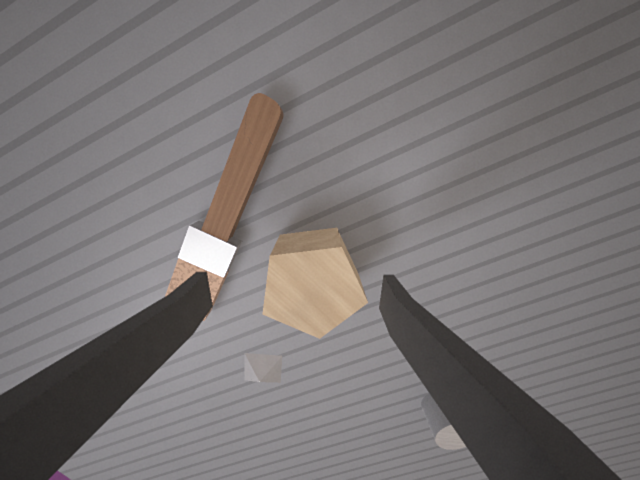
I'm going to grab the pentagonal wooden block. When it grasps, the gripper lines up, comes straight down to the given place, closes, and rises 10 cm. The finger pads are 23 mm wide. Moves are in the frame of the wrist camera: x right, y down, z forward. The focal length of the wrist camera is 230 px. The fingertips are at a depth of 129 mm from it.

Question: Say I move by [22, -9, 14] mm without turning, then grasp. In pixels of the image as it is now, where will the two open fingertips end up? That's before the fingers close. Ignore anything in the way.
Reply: [256, 270] and [410, 272]

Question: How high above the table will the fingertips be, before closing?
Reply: 32 mm

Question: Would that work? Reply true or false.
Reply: true
